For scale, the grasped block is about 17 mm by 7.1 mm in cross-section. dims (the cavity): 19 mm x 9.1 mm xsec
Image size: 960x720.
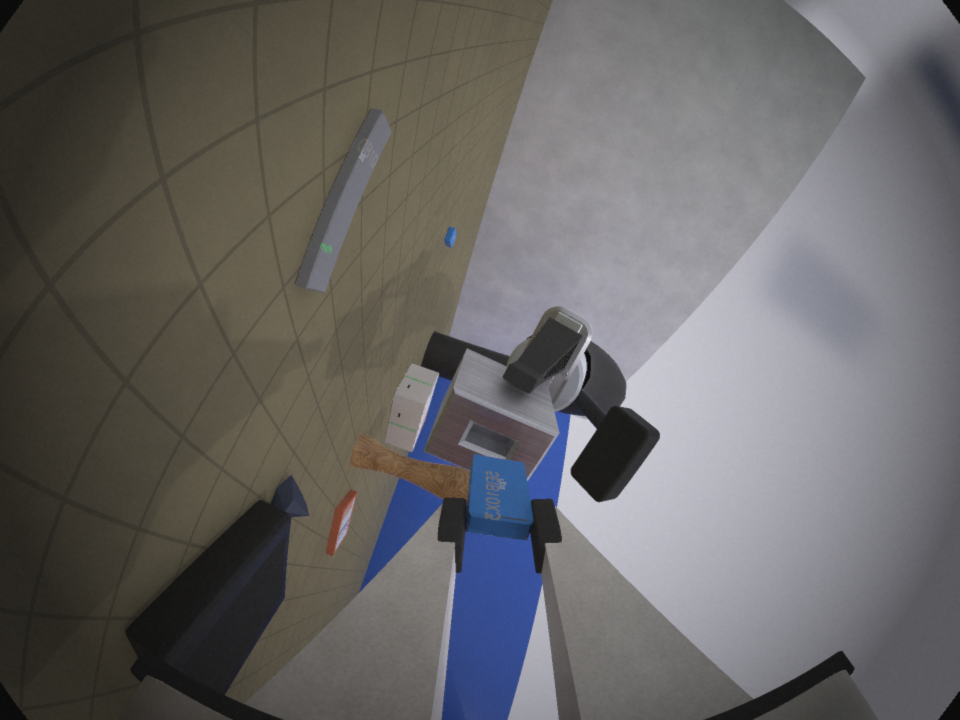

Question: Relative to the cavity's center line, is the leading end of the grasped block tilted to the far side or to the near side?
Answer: far side
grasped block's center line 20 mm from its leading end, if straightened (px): (494, 506)
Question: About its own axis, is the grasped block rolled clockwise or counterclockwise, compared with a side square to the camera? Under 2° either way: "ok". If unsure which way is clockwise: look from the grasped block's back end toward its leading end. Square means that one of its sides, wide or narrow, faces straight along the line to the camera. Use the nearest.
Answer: clockwise
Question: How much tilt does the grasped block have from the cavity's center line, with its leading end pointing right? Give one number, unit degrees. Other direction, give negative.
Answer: -2
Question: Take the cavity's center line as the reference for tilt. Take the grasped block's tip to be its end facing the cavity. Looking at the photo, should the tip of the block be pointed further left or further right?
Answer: It should be pointed further right.
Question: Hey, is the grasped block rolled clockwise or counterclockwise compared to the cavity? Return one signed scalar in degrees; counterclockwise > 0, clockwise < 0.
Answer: 14
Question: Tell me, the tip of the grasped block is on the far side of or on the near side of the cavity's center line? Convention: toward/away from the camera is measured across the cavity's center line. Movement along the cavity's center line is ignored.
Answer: near side
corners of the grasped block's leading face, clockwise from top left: (475, 455), (521, 462), (517, 476), (472, 469)
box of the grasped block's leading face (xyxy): [472, 455, 521, 476]
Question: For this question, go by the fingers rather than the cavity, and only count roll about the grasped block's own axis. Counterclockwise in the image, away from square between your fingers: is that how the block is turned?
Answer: No
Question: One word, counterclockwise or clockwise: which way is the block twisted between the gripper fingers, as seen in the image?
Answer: clockwise
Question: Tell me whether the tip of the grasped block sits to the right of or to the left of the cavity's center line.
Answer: right
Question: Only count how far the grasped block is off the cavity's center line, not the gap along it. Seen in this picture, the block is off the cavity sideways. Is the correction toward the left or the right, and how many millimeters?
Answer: Toward the left, 3.3 mm
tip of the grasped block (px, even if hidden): (496, 466)
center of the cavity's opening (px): (489, 443)
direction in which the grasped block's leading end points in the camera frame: [0.02, -0.23, 0.97]
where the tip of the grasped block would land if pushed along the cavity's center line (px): (498, 427)
